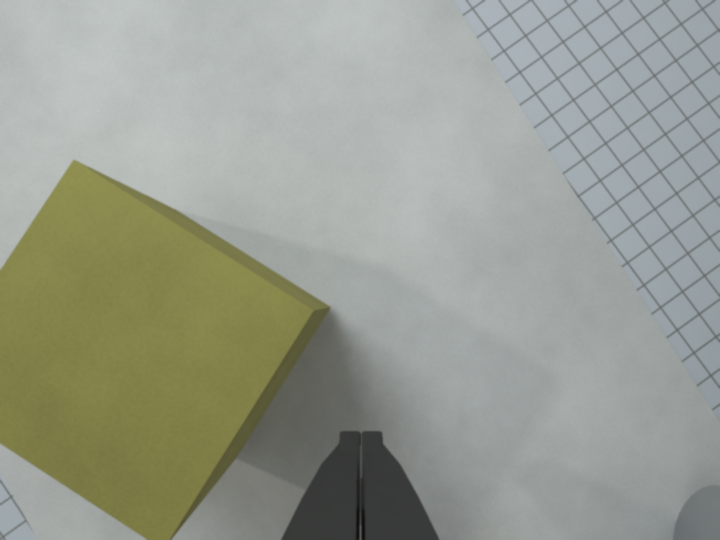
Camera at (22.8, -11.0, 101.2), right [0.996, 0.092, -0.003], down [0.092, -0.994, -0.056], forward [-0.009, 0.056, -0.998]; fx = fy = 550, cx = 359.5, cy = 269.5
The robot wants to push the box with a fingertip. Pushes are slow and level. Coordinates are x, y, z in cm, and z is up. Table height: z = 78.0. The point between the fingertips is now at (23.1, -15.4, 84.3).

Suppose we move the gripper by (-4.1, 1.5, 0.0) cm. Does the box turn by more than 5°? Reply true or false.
false
